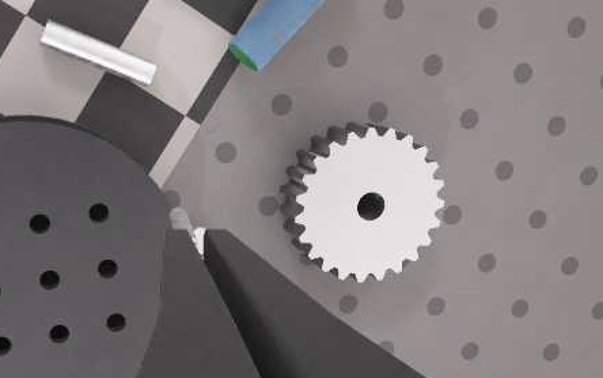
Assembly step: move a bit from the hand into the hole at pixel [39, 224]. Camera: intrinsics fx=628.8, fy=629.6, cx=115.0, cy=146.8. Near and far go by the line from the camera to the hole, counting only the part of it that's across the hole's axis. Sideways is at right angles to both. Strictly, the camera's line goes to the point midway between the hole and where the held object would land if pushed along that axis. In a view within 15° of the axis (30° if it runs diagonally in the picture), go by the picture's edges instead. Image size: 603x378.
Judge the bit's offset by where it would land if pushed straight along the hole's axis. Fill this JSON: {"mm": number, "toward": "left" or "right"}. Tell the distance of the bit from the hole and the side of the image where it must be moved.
{"mm": 40, "toward": "left"}
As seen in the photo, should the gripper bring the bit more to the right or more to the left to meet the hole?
It should bring it more to the left.
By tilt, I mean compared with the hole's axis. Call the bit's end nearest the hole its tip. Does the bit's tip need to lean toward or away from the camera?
It needs to lean toward the camera.
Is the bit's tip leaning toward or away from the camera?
It's leaning away from the camera.
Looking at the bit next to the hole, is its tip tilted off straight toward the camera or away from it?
Its tip is tilted off away from the camera.
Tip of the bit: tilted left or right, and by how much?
Right by 7°
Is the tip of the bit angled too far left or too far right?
Too far right
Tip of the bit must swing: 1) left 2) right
1
